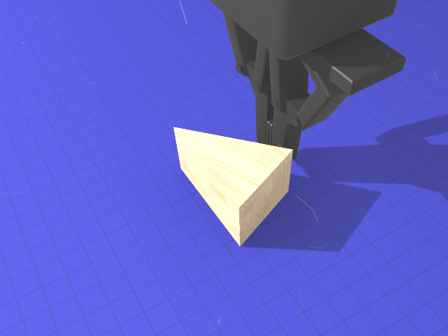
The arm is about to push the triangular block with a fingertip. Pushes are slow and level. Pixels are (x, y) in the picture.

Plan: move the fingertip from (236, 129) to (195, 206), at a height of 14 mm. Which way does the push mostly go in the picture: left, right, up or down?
down

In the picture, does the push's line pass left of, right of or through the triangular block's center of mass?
Left of it

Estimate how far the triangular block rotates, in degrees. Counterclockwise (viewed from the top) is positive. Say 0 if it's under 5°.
65
